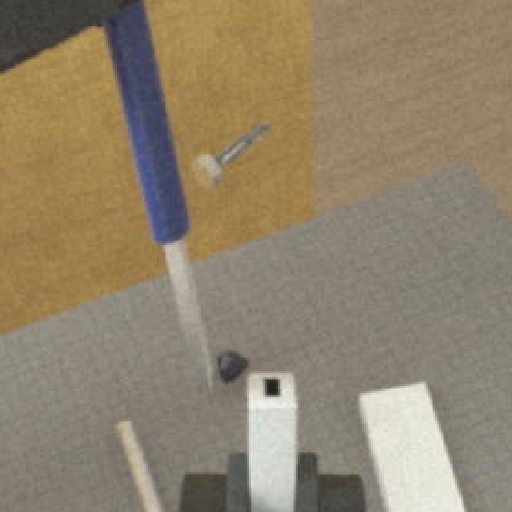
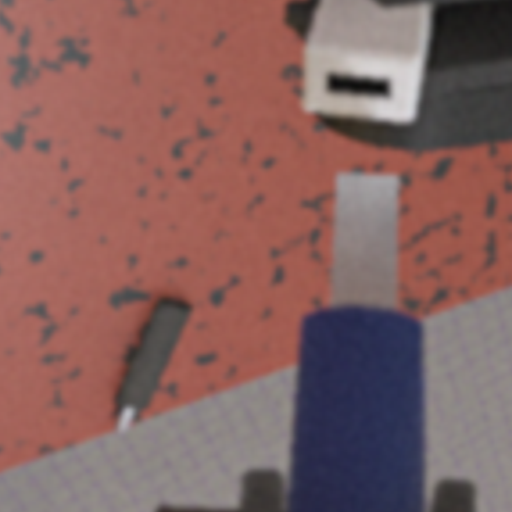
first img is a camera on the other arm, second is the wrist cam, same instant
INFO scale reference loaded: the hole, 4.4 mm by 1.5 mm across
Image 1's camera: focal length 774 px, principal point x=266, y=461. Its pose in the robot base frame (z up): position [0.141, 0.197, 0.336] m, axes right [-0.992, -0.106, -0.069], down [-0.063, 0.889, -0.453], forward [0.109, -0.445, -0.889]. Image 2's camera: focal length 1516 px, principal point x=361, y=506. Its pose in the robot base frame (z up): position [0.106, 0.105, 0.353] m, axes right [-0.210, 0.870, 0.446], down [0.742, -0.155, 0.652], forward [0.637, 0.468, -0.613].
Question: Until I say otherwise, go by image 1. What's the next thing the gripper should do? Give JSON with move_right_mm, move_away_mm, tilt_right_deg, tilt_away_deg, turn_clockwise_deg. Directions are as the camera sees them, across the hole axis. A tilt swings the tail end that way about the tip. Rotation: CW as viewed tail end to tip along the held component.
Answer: {"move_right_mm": 6.4, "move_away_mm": 1.0, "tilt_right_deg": 9, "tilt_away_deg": 5, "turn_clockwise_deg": 0}
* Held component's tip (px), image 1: x=205, y=381
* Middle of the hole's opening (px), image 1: x=272, y=387
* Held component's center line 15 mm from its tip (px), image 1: x=170, y=226
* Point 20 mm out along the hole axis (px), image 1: x=272, y=170
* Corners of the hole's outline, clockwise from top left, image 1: x=263, y=377, x=279, y=377, x=280, y=396, x=264, y=396
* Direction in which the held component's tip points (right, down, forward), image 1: [0.15, 0.81, 0.57]
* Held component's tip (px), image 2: x=367, y=182
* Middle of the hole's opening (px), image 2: x=359, y=85
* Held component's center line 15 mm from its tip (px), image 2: x=362, y=327
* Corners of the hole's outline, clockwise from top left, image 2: x=326, y=71, x=392, y=78, x=391, y=99, x=325, y=93
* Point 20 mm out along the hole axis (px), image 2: x=322, y=233
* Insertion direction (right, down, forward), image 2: [0.10, -0.63, 0.77]
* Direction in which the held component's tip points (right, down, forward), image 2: [0.02, -0.74, 0.67]
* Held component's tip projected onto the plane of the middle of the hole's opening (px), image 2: x=369, y=174
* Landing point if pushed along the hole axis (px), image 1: x=205, y=392
